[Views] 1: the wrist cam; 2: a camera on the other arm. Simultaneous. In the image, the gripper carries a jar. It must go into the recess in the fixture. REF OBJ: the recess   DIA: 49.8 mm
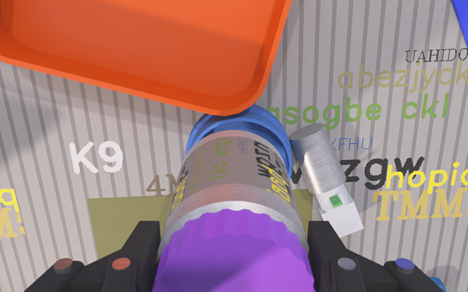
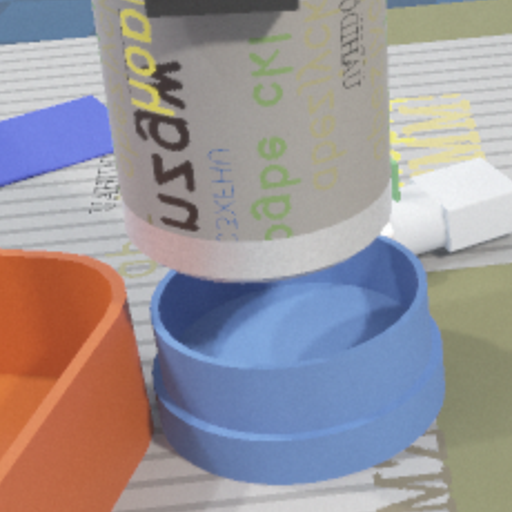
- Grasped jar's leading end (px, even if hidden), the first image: [233, 177]
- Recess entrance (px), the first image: [239, 168]
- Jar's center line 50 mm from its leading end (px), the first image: [233, 247]
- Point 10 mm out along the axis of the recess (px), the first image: [240, 176]
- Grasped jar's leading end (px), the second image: [260, 218]
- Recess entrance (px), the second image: [288, 290]
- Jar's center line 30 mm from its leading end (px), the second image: [246, 65]
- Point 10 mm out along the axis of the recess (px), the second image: [282, 245]
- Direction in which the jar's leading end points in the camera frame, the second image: [0.01, 0.83, 0.56]
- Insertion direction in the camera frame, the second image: [0.06, 0.84, 0.54]
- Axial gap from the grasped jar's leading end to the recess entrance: 17.9 mm
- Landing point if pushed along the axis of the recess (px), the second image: [272, 301]
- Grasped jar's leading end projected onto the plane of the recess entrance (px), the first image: [232, 162]
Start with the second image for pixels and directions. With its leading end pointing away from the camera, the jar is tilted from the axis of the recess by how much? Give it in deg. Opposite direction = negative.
1
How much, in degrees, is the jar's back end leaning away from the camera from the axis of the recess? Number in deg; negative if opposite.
-1
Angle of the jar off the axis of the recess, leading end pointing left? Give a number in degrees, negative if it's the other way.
3
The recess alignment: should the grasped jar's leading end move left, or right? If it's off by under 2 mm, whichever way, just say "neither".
Right
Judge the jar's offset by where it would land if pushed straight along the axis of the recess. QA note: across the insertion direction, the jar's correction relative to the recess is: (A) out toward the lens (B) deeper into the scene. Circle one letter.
B
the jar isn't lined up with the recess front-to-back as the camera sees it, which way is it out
forward, toward the camera
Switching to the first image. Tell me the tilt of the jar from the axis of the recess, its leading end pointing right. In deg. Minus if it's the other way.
1
